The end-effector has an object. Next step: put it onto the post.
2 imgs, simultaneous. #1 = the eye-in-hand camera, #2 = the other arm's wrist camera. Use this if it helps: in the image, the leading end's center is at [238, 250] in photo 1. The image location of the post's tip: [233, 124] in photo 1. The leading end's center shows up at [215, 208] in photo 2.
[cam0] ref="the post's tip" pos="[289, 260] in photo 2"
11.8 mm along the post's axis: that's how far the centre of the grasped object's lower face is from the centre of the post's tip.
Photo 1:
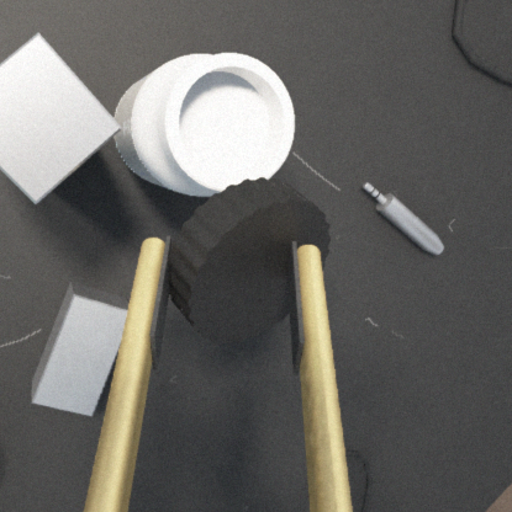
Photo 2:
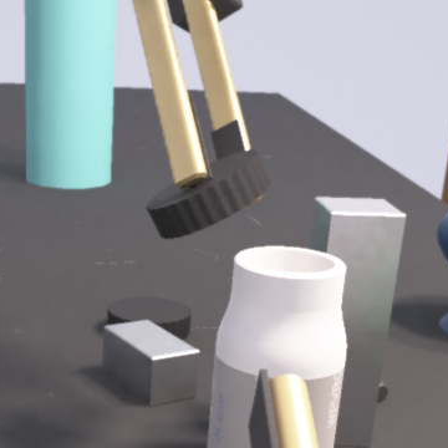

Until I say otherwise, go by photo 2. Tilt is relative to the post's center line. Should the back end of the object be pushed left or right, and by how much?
Right, 30°
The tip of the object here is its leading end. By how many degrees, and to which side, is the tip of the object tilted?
30° to the right
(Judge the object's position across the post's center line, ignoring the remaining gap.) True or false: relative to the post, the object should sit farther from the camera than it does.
False
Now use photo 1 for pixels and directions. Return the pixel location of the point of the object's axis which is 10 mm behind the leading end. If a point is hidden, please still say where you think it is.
[260, 272]
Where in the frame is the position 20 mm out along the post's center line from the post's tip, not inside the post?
[259, 121]
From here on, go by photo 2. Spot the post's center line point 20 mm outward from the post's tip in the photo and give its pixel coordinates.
[296, 201]
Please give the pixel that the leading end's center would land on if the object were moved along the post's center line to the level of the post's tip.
[212, 241]
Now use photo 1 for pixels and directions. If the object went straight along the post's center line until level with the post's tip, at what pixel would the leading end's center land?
[224, 243]
